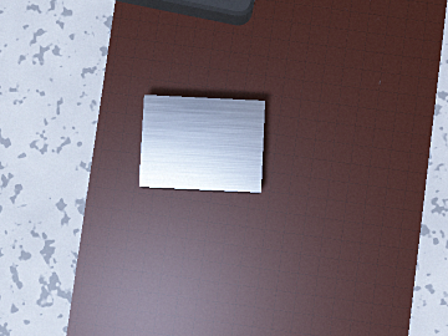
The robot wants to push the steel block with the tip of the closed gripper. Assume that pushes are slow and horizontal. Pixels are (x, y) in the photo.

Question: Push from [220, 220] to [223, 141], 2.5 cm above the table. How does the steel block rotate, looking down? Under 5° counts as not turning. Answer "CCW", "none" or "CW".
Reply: CCW
